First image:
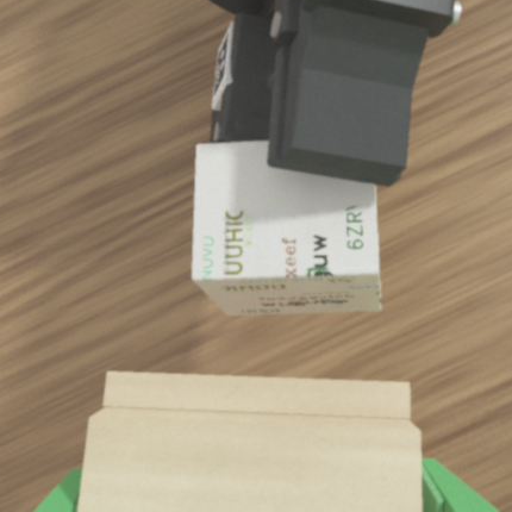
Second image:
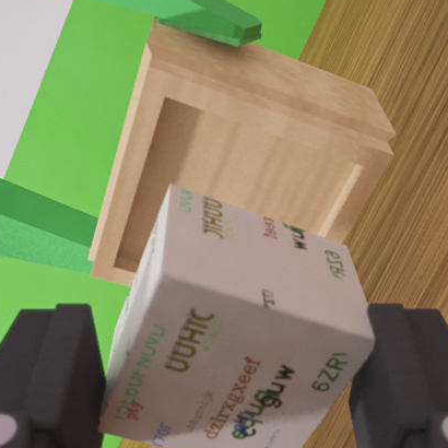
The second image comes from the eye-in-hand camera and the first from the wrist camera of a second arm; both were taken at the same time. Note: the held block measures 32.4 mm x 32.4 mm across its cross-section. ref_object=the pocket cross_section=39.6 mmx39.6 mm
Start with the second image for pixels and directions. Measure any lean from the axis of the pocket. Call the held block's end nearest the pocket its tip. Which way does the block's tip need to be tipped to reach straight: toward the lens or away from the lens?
Toward the lens, by 3°.
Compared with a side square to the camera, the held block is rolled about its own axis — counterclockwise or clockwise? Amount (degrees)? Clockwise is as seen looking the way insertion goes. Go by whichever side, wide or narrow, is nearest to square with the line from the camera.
24° clockwise
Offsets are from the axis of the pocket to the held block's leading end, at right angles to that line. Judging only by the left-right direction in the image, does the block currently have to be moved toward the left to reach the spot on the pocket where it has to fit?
No
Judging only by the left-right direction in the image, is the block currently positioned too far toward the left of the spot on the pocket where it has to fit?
Yes
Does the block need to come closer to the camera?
Yes.
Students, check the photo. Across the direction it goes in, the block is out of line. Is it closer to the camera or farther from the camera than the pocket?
Farther
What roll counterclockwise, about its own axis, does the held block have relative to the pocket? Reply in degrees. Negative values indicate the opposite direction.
-2
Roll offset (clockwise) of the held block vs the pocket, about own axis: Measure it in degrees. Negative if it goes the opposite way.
2
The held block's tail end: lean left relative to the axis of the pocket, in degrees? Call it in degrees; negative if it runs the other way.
-1
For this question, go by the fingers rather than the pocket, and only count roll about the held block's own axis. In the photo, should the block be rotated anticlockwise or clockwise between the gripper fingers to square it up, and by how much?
It should be rotated 22° anticlockwise between the fingers.
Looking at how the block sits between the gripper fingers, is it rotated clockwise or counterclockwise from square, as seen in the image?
Clockwise
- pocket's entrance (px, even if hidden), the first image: (270, 393)
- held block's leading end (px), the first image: (294, 297)
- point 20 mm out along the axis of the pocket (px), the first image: (276, 285)
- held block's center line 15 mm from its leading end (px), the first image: (293, 221)
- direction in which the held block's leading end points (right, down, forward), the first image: [0.01, 0.93, -0.37]
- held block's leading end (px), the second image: (225, 287)
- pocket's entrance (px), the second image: (231, 219)
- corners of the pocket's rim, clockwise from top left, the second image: (164, 96), (364, 166), (281, 313), (112, 267)
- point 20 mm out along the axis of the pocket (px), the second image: (232, 280)
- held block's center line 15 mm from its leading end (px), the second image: (228, 341)
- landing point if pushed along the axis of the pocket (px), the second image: (225, 233)
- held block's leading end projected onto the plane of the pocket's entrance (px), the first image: (290, 393)
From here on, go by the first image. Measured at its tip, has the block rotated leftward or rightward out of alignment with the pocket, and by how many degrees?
Rightward, 3°
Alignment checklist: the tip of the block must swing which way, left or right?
left
